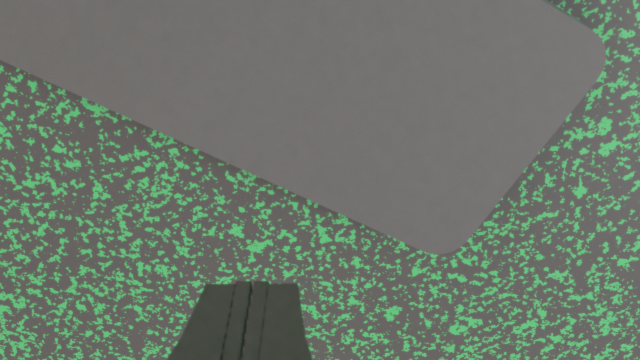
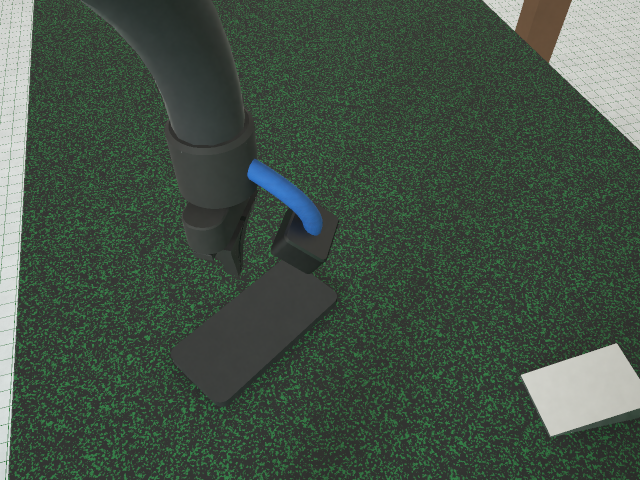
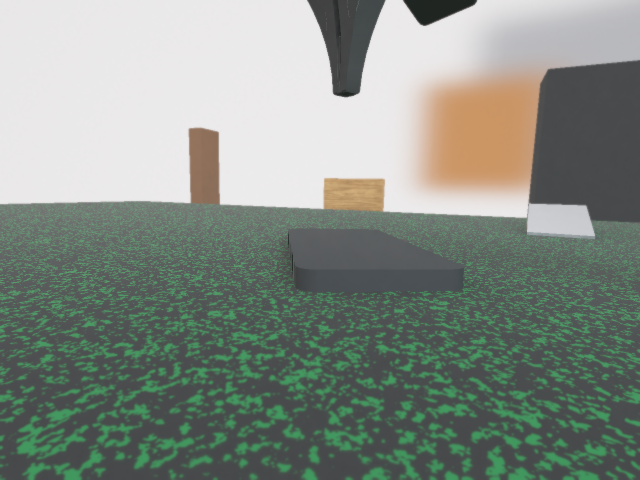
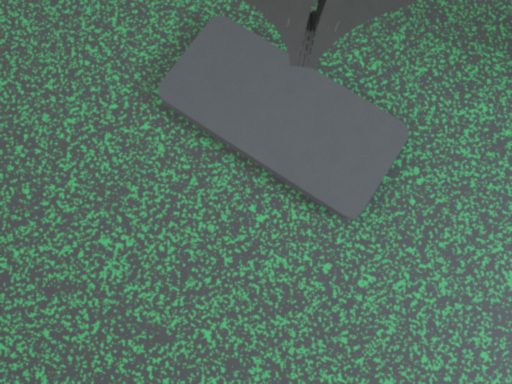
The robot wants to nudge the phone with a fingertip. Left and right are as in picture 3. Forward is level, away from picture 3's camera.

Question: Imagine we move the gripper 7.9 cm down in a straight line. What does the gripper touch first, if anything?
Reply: Nothing
